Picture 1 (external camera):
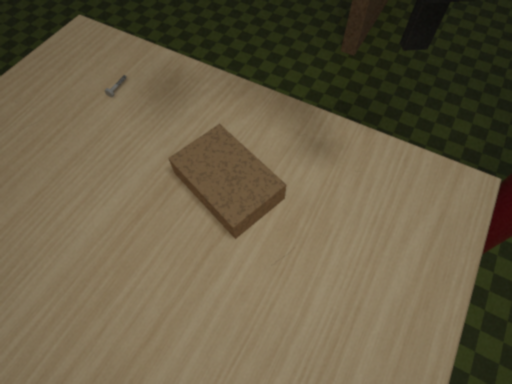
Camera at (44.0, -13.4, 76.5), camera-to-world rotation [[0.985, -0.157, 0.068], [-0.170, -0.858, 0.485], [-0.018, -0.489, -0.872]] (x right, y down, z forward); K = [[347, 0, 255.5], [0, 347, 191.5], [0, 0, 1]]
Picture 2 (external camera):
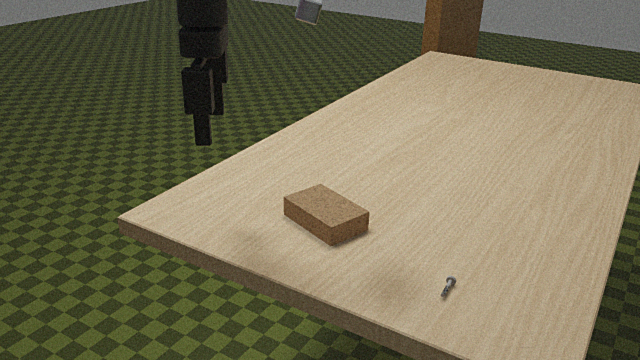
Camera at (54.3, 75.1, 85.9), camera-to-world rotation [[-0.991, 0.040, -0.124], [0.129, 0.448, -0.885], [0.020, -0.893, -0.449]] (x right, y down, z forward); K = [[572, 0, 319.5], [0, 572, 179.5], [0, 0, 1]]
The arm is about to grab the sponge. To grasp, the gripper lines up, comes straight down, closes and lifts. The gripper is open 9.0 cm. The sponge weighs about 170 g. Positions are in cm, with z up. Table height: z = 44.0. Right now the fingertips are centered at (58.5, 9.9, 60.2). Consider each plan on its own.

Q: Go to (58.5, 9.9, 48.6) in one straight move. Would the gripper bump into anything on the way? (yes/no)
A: no

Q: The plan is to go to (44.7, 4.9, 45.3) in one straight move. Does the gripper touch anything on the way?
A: Yes.

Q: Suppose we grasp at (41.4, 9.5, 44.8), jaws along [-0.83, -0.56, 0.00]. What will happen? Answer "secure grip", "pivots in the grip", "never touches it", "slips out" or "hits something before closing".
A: secure grip

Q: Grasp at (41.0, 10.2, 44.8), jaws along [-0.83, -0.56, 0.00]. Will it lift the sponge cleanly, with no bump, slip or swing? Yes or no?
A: Yes

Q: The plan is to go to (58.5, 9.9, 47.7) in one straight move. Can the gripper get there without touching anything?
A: Yes.

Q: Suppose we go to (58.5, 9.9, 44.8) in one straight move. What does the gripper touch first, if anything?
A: Nothing
